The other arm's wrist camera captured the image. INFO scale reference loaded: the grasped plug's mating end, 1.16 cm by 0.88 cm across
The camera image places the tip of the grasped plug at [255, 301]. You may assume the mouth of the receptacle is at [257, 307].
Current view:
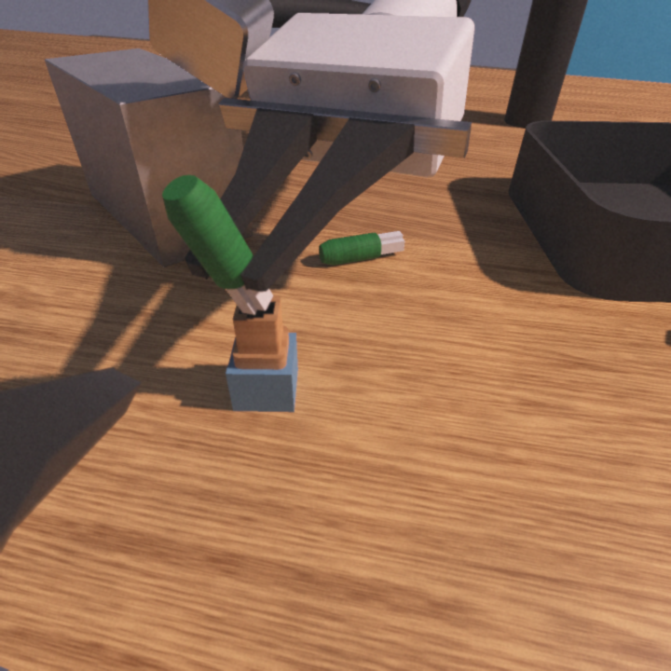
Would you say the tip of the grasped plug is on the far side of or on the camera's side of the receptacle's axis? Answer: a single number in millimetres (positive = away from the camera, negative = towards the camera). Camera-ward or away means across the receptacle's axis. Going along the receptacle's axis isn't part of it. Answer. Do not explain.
-1.9

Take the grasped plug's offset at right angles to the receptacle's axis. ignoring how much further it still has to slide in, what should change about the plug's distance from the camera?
make it farther

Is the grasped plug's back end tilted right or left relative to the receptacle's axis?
left

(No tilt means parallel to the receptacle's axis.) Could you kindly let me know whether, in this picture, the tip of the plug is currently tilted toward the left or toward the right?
The tip is tilted toward the right.

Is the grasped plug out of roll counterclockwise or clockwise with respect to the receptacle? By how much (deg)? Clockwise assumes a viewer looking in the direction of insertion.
23 degrees clockwise

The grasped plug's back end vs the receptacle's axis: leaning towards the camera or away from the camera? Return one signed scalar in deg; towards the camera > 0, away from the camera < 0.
10

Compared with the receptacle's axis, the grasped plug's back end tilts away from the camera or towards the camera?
towards
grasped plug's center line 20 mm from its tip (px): [230, 262]
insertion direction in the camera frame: [0.00, 0.75, 0.66]
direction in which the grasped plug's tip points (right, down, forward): [0.29, 0.56, 0.78]
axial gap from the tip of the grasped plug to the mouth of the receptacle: 4.1 mm
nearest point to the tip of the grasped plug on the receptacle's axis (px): [256, 298]
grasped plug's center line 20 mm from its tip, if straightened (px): [249, 251]
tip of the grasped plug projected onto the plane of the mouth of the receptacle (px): [256, 310]
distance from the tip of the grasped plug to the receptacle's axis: 1.9 mm
